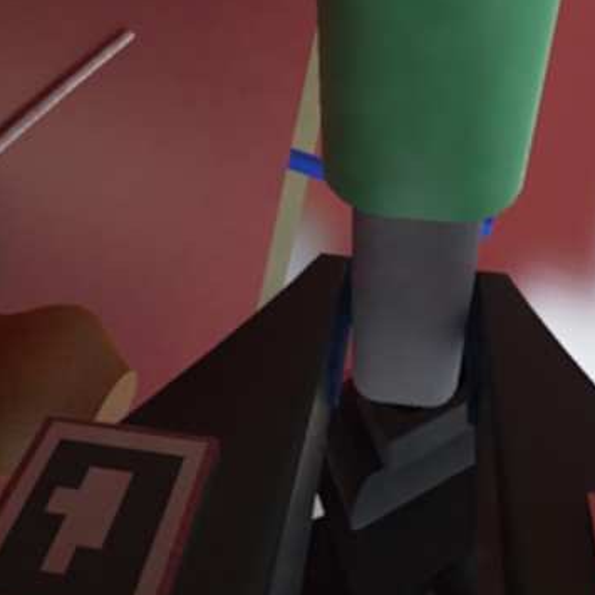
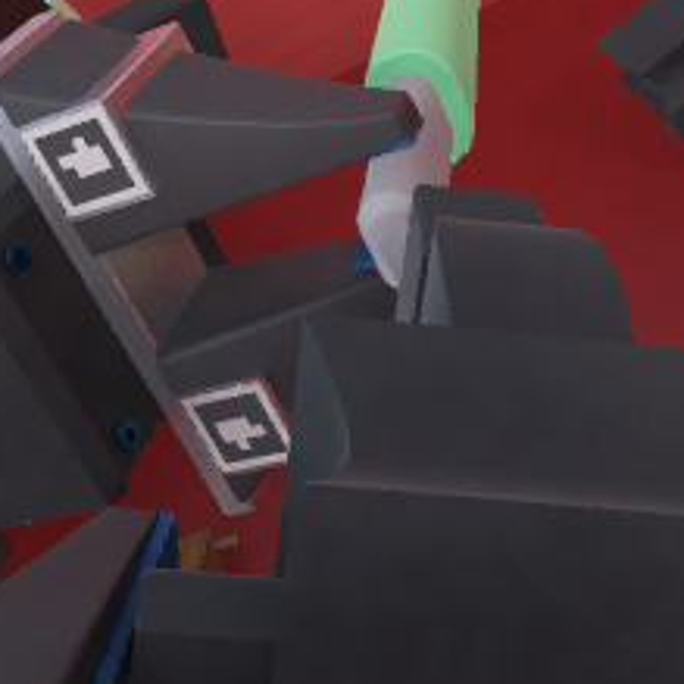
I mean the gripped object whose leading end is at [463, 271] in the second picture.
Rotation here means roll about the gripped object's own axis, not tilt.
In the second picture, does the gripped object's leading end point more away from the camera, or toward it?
away
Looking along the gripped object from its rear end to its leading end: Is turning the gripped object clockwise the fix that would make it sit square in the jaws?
no
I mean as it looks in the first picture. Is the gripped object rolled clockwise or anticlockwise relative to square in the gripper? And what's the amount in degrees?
anticlockwise, 6°
